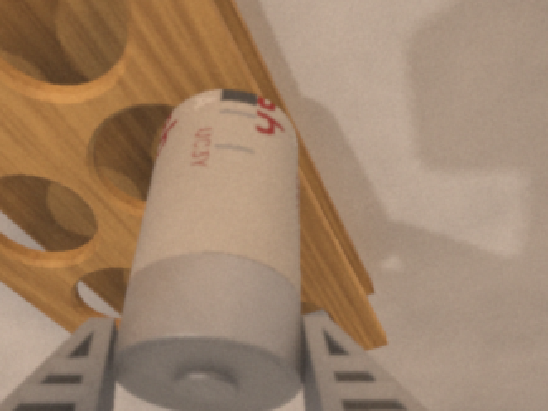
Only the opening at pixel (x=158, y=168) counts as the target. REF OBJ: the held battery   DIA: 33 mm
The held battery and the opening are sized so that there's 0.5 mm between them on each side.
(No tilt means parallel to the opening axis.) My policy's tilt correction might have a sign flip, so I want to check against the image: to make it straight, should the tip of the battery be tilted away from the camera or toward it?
The tip should be tilted away from the camera.
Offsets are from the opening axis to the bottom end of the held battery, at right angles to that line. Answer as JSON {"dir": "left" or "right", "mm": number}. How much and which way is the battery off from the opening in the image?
{"dir": "right", "mm": 17.3}
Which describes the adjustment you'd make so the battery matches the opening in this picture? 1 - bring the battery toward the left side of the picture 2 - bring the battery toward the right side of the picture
1
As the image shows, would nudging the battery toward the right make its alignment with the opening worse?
Yes
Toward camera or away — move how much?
9.6 mm away from the camera.
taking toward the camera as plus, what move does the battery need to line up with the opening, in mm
-9.6 mm
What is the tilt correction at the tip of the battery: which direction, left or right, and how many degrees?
Left, 4°
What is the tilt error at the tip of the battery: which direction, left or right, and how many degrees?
Right, 4°
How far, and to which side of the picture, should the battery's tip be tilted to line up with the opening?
4° to the left
